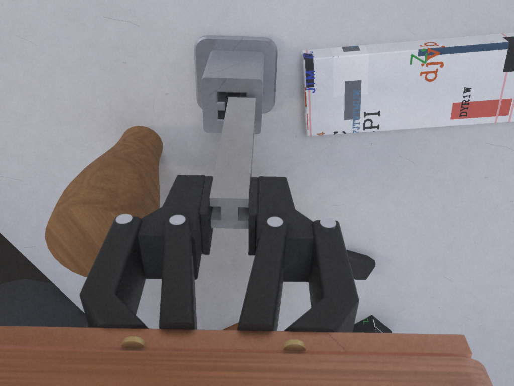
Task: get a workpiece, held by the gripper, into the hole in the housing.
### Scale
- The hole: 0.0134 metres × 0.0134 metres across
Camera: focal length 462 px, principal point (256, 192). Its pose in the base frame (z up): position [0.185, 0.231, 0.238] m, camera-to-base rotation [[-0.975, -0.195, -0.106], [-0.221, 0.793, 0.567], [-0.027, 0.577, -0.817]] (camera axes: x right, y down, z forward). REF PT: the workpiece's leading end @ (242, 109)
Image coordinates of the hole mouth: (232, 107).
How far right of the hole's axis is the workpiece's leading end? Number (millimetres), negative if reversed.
4.8
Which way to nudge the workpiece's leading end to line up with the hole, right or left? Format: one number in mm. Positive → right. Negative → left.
-4.8
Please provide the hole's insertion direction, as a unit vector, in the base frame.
[0.00, 0.00, -1.00]
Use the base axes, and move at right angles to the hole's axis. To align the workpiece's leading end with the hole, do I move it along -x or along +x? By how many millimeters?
+x, 4.8 mm
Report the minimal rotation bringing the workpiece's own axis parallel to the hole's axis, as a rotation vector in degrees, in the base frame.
[0, 0, 0]
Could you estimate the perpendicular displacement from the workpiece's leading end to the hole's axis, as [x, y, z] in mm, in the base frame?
[4.8, 0.7, 0.0]
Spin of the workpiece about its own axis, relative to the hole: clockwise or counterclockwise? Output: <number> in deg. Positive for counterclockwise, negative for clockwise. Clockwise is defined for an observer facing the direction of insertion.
0.4
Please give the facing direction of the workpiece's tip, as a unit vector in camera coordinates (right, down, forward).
[0.03, -0.58, 0.82]
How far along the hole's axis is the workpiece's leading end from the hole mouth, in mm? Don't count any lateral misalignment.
2.2 mm
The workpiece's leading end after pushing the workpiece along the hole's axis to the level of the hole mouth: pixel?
(242, 107)
